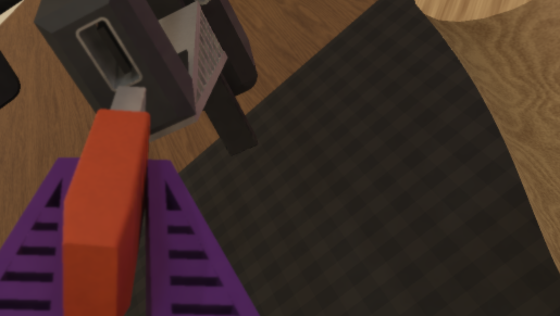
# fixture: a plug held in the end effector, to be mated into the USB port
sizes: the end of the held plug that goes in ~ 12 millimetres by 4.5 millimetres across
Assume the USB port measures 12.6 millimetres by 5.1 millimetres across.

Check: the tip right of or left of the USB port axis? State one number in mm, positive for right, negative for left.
+4.3
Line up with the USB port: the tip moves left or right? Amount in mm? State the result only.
left, 4.3 mm
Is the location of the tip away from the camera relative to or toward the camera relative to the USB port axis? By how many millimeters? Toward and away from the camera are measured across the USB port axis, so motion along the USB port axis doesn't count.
away, 6.2 mm
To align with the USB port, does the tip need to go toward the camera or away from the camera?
toward
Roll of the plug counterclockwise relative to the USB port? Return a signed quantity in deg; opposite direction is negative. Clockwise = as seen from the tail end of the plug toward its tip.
-30
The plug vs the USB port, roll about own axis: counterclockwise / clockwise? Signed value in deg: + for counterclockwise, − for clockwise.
-30
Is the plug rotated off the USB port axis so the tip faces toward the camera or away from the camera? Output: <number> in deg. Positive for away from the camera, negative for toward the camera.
+8
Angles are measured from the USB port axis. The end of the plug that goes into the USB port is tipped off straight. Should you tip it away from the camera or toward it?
toward
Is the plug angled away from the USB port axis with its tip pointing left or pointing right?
right
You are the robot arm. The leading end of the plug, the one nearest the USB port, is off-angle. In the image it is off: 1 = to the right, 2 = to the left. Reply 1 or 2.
1
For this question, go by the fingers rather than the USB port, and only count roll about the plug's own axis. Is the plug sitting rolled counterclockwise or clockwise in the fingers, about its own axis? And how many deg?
0°
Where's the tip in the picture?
x=130, y=121
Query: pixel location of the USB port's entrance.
x=109, y=55
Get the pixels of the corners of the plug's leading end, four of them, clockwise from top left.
x=117, y=85, x=146, y=87, x=143, y=155, x=116, y=153
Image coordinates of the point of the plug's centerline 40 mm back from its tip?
x=94, y=269
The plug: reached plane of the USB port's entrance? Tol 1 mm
no
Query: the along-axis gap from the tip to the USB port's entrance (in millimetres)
10.5 mm
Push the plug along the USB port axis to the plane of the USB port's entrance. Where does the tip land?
x=132, y=89
